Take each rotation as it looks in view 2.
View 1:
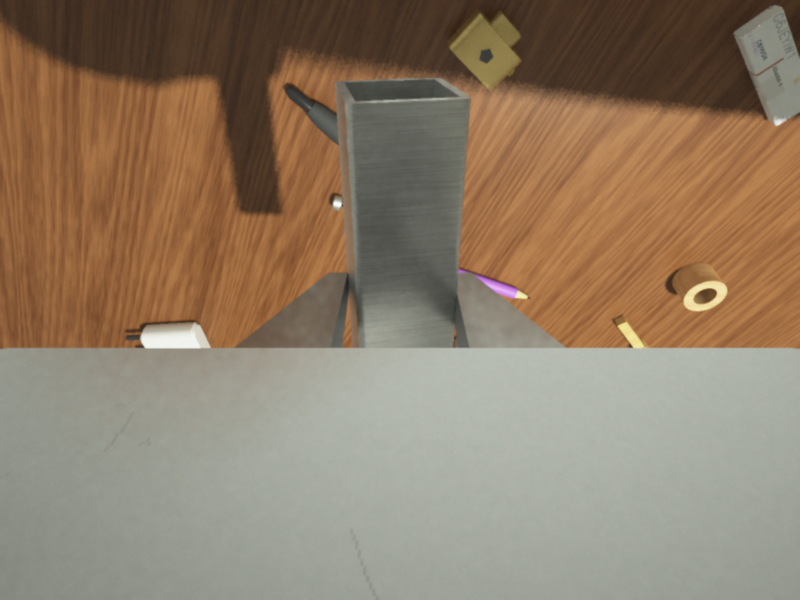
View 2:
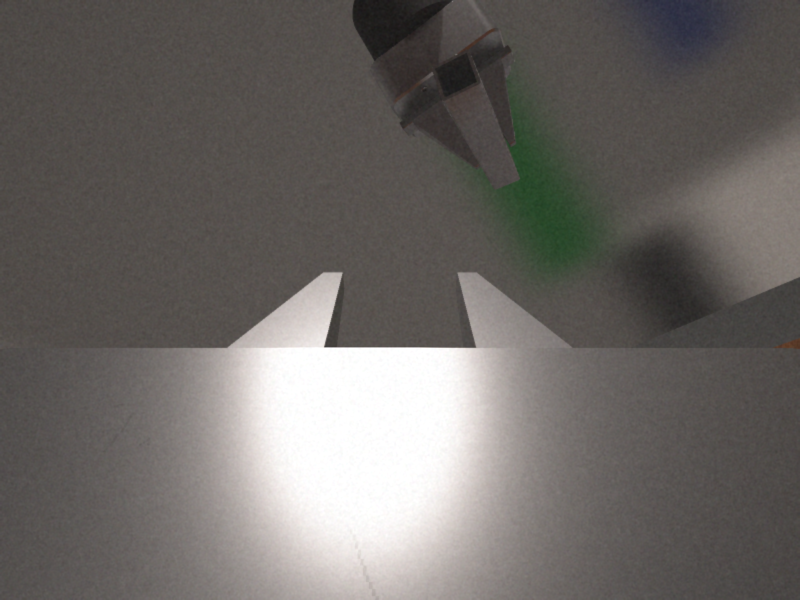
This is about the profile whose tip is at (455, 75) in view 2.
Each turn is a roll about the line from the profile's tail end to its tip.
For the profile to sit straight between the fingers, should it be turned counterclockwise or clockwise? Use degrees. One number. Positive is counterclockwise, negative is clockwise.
11.2

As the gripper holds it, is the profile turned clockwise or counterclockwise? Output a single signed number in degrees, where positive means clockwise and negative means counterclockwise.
11.2

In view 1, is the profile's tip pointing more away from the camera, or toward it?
Away
